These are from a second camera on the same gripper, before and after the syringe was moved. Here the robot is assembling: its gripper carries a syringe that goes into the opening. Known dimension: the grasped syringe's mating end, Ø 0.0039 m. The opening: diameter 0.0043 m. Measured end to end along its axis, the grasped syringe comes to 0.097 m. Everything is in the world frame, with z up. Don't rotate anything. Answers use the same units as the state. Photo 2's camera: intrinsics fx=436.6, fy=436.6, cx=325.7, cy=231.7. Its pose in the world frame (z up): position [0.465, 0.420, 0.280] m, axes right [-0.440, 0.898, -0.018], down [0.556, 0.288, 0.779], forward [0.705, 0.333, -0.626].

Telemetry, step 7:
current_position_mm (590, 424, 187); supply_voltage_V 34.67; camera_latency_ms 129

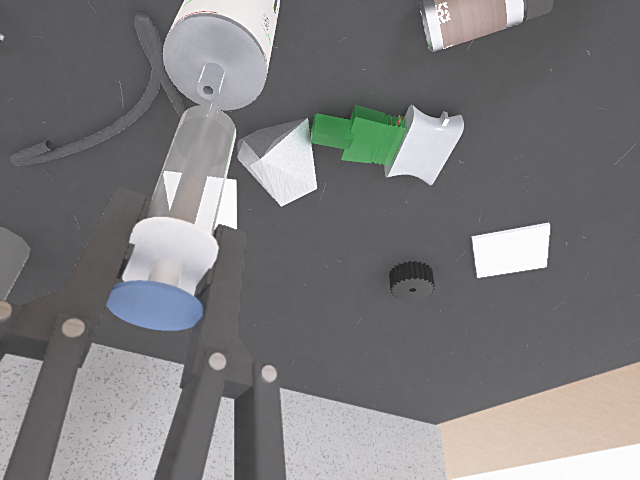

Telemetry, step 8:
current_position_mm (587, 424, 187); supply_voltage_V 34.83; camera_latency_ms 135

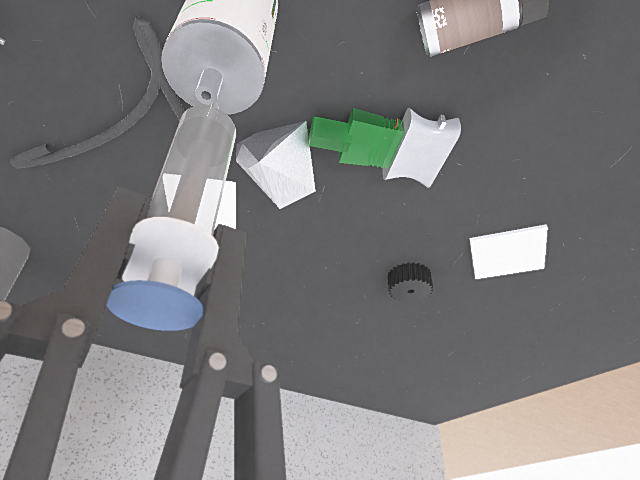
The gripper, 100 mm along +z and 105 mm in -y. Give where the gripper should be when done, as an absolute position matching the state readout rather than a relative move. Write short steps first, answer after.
Now at (587, 424, 187)
Move by (0, -105, 100)
x: 587 + 0 = 587
y: 424 - 105 = 319
z: 187 + 100 = 287
Answer: (587, 319, 287)
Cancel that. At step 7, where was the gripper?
(590, 424, 187)
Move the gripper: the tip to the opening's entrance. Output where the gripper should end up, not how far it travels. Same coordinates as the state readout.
(586, 419, 184)
